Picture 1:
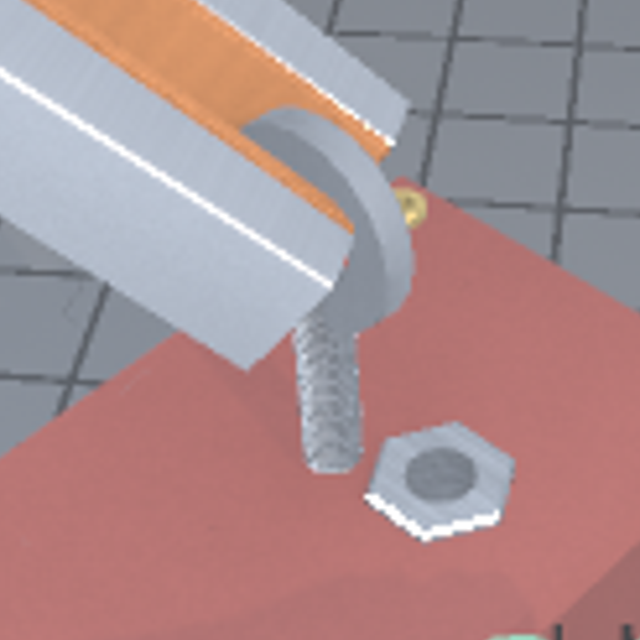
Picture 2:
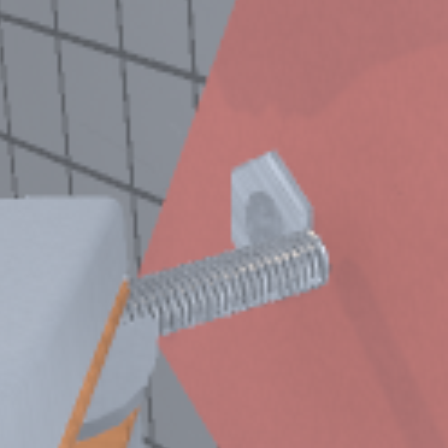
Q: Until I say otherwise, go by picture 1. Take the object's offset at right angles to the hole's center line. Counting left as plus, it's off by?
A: 8.7 mm
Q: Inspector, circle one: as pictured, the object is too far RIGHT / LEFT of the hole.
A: Left
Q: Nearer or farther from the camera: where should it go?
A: nearer
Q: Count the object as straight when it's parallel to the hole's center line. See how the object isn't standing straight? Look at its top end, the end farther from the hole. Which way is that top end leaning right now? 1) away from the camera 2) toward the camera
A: 1
